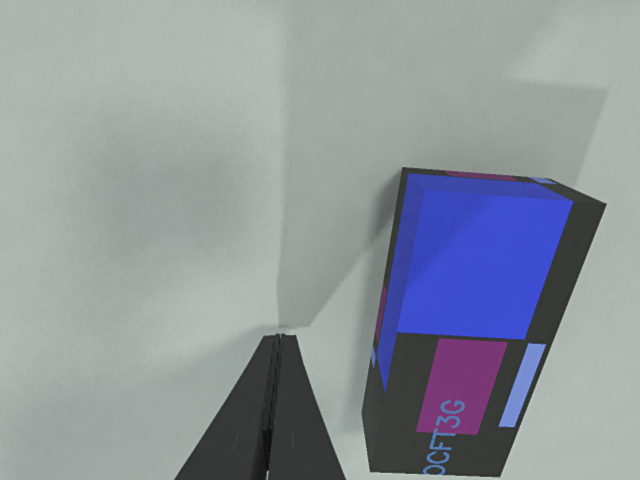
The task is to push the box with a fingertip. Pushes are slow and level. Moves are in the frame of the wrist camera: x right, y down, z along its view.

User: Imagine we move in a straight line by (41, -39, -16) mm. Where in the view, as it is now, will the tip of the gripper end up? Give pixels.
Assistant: (450, 202)

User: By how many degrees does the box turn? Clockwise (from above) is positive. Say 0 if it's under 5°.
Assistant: 20

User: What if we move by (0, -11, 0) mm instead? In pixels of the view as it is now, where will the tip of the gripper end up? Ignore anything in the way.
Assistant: (281, 311)
